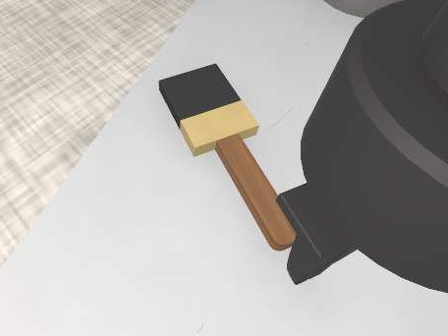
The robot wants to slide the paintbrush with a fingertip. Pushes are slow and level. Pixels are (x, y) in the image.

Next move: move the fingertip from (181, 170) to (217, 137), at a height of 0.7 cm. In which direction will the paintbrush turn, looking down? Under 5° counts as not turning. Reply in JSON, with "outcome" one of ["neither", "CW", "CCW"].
{"outcome": "neither"}
